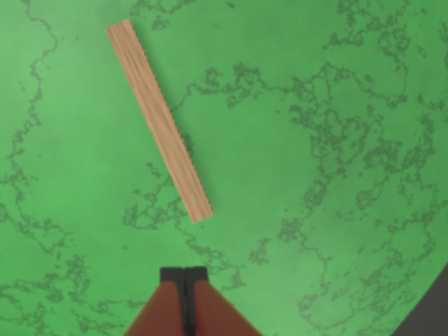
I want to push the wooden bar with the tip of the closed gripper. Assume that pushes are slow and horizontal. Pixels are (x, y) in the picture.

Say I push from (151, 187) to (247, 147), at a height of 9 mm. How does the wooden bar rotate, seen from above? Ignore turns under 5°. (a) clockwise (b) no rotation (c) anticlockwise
c
